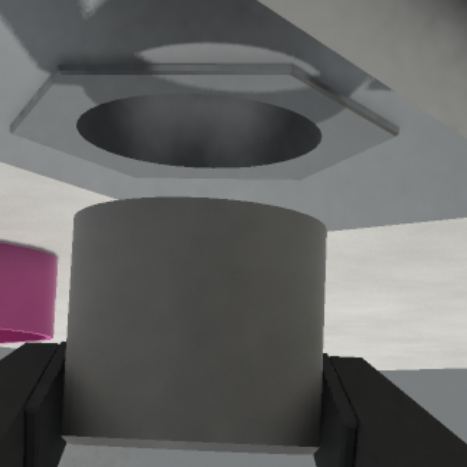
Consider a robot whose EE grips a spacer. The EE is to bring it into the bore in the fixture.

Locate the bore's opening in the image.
(199, 135)
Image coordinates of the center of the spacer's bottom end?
(200, 227)
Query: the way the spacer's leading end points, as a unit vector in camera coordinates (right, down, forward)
[0.05, -0.99, 0.11]
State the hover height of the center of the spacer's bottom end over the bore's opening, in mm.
16.1 mm
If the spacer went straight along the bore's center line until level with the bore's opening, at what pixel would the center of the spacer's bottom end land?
(205, 113)
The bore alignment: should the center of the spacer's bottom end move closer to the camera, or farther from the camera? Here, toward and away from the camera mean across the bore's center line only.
Farther
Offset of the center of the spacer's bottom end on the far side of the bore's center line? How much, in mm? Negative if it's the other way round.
-10.3
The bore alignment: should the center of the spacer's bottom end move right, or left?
Left
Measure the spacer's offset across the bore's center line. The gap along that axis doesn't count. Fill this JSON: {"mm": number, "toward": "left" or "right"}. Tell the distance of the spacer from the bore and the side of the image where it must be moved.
{"mm": 0.8, "toward": "left"}
